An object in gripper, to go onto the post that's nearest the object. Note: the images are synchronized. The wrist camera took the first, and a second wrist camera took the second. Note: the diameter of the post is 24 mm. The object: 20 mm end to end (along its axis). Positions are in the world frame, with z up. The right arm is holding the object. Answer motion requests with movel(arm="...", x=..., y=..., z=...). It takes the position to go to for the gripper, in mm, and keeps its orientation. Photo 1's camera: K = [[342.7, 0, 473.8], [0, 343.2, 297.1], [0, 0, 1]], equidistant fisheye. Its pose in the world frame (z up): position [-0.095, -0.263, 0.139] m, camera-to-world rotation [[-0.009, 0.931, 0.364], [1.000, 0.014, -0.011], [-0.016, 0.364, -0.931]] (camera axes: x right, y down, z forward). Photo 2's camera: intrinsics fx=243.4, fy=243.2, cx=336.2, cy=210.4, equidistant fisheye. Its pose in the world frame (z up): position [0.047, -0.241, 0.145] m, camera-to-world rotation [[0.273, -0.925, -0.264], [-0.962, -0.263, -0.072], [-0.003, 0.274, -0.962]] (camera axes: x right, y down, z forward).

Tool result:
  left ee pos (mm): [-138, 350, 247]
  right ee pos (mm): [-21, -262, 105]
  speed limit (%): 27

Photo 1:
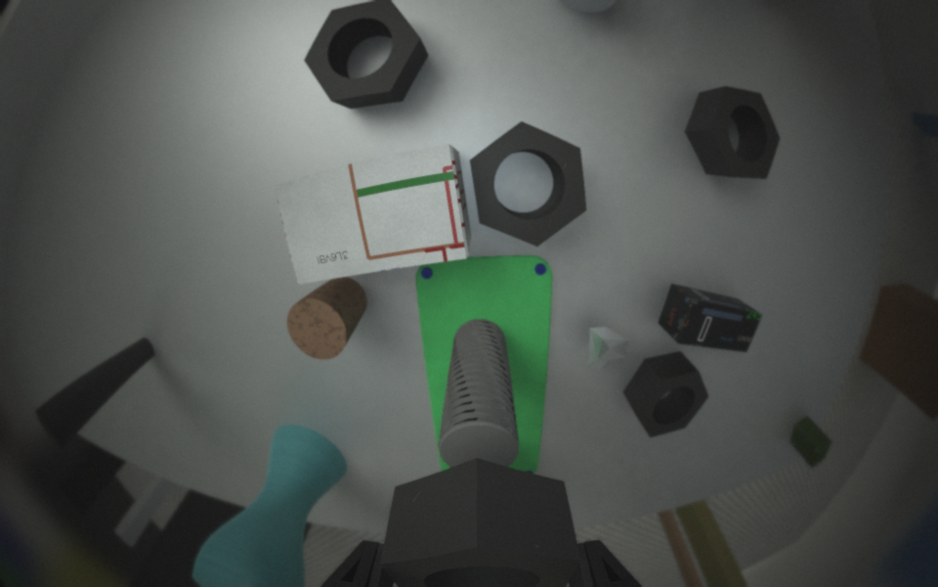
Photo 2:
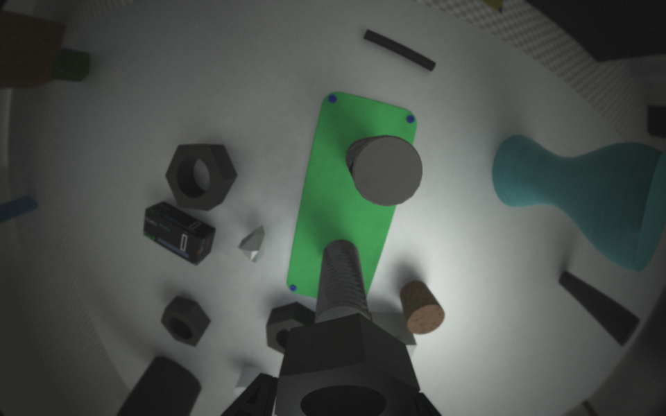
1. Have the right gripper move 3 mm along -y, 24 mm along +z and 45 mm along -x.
movel(arm="right", x=-66, y=-265, z=129)
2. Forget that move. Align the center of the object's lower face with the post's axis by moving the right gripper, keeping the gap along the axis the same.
movel(arm="right", x=-22, y=-263, z=105)
